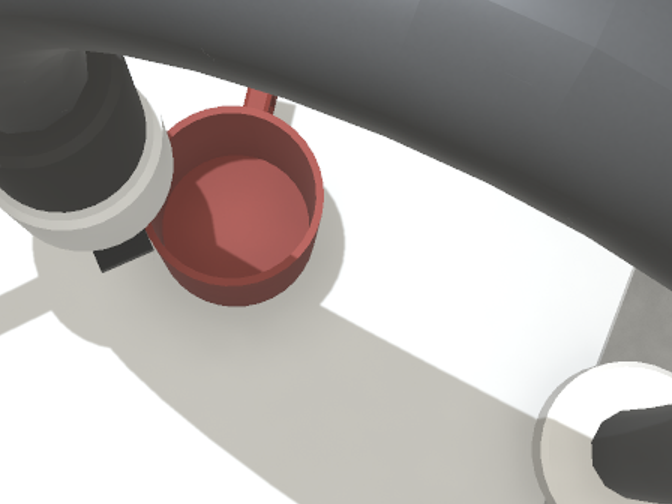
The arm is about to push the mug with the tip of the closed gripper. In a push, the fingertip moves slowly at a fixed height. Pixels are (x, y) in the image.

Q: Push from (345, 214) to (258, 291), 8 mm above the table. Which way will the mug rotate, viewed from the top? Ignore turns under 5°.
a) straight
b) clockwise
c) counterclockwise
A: b
